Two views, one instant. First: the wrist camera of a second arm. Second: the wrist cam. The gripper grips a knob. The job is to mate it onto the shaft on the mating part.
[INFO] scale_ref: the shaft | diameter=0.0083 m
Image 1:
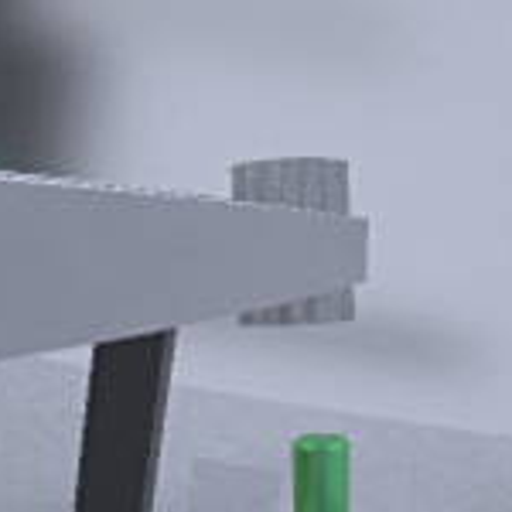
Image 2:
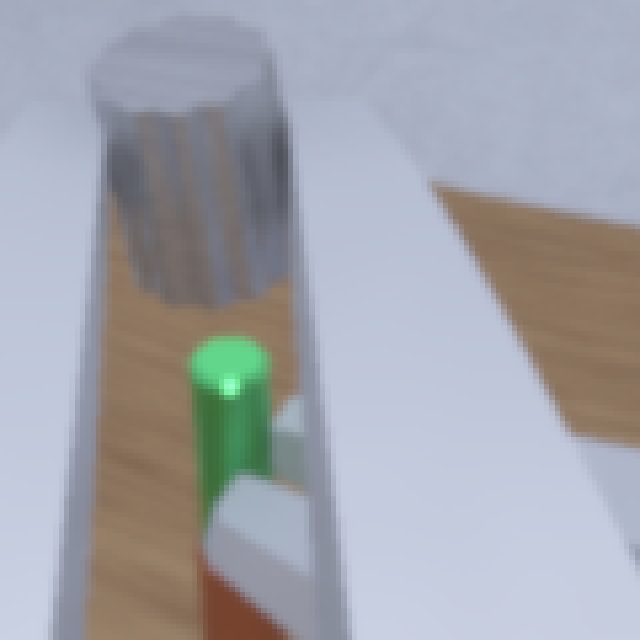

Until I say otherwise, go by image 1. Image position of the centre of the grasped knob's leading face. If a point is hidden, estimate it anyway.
(296, 322)
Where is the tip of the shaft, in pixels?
(320, 438)
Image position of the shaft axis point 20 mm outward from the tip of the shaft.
(320, 301)
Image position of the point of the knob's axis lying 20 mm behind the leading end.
(289, 180)
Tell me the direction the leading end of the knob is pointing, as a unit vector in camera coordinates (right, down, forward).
[0.05, 1.00, -0.05]
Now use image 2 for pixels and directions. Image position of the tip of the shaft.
(228, 359)
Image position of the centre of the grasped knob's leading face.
(216, 254)
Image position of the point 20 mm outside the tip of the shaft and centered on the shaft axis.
(220, 209)
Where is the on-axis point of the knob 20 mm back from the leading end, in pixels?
(184, 84)
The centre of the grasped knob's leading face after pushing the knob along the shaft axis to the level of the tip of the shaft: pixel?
(224, 382)
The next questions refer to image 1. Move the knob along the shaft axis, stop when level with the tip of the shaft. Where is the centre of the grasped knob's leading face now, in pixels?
(296, 440)
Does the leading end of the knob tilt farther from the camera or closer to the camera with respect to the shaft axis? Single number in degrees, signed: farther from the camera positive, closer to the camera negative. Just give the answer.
-4.8
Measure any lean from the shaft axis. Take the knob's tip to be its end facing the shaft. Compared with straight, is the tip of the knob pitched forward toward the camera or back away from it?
The tip is pitched forward toward the camera.
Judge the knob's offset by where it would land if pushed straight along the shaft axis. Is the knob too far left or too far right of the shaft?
left
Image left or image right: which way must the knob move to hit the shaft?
Image right
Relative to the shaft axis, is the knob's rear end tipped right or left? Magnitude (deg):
left, 2.7 degrees
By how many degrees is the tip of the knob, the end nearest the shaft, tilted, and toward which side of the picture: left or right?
2.7° to the right
